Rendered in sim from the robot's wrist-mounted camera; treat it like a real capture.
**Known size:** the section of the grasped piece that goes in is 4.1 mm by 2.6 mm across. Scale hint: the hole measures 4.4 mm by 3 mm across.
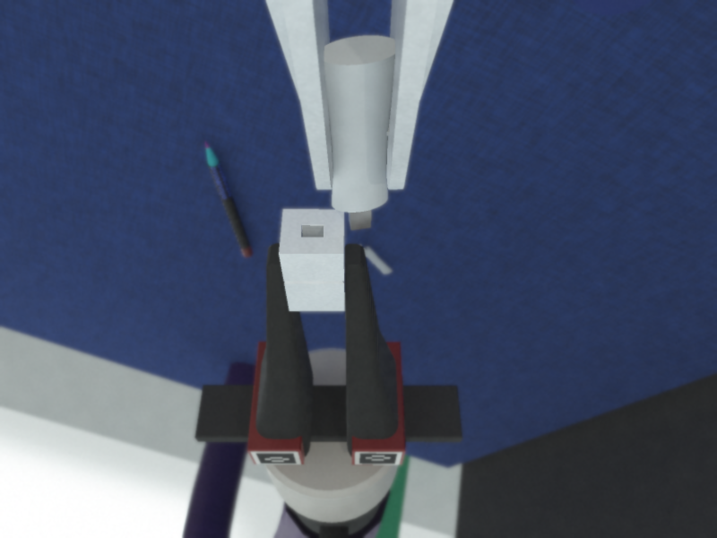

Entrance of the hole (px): (312, 230)
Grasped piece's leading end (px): (359, 223)
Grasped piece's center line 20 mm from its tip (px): (359, 166)
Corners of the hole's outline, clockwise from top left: (301, 224), (323, 225), (323, 236), (300, 236)
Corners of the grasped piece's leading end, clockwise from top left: (348, 219), (368, 216), (371, 228), (350, 230)
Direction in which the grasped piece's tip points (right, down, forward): [0.00, 0.41, 0.91]
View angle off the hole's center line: 37.1 degrees
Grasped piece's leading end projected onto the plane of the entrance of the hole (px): (359, 225)
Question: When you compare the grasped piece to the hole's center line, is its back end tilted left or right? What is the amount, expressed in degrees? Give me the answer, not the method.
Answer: 1.2 degrees left
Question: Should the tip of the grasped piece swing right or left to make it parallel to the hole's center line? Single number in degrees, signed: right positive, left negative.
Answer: -1.2
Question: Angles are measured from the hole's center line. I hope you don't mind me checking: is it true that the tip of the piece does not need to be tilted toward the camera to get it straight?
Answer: No
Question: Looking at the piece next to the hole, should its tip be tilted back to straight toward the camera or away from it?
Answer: Its tip should be tilted back toward the camera.
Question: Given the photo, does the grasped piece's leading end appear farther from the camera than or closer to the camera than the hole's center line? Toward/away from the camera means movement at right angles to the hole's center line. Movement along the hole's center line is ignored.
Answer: Farther
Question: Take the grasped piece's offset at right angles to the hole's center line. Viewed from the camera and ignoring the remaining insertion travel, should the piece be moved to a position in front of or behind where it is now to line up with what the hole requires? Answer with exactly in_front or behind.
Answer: in_front
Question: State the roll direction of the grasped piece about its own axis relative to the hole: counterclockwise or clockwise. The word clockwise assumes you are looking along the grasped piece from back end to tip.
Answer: Counterclockwise
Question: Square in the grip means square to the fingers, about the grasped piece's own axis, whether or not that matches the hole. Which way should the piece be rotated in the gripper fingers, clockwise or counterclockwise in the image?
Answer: Clockwise
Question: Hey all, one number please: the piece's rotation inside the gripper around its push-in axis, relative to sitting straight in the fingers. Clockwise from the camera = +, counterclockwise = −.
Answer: -9.3°
